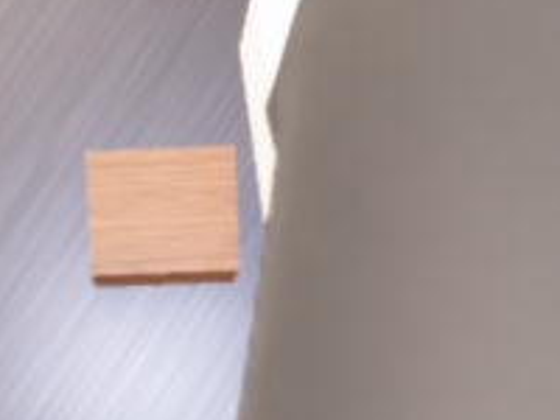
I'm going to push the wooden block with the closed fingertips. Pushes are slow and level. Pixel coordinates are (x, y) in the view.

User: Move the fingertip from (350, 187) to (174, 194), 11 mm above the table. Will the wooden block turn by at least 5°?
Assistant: Yes.
